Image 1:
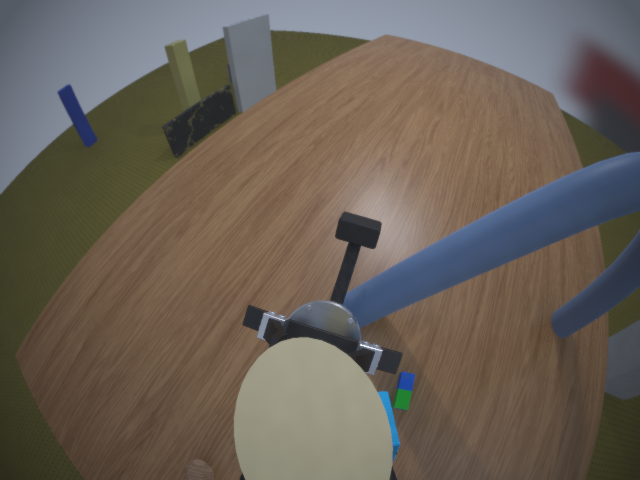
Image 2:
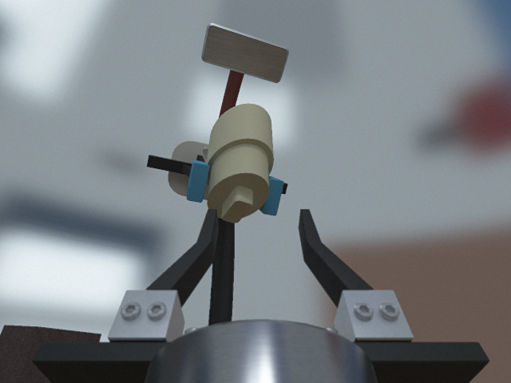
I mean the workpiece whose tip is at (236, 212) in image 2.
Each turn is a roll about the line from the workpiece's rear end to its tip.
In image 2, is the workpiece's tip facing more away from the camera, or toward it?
Toward

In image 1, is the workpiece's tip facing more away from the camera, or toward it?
Away

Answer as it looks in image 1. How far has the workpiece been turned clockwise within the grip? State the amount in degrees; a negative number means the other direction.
-9.7

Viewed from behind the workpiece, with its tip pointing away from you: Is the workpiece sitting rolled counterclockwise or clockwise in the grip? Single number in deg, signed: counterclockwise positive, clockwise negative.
9.7

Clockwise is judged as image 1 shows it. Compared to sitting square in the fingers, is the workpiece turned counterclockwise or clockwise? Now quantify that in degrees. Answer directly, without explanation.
9.7° counterclockwise

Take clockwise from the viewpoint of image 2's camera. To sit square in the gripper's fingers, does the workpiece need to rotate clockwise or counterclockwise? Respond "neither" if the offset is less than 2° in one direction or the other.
Counterclockwise
